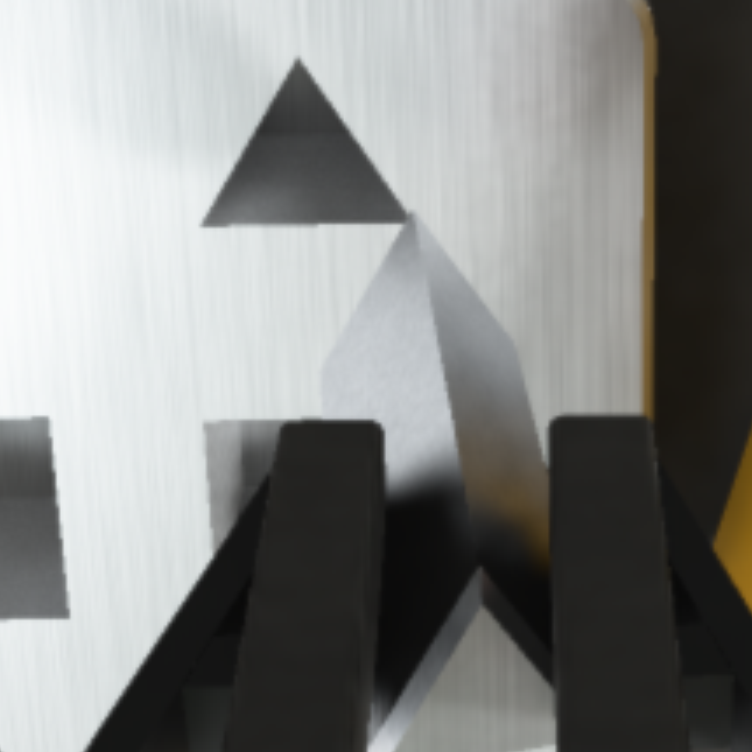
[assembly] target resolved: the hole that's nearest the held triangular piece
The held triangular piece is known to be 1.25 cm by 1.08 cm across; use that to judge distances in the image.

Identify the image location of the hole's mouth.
x=303, y=169

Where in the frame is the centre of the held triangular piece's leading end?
x=415, y=301

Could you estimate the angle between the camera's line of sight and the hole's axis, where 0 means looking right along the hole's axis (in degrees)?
34°

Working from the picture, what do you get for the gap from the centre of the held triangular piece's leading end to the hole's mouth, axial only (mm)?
11.8 mm

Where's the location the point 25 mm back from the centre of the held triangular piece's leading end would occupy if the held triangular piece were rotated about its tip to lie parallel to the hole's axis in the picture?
x=382, y=657

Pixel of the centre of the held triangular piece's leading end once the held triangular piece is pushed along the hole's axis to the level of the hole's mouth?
x=425, y=190

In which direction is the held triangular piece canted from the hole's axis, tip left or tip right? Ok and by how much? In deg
left, 10°

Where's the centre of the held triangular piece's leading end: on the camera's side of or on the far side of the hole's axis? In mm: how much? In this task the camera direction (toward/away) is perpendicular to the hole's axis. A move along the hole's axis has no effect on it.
far side, 0.3 mm
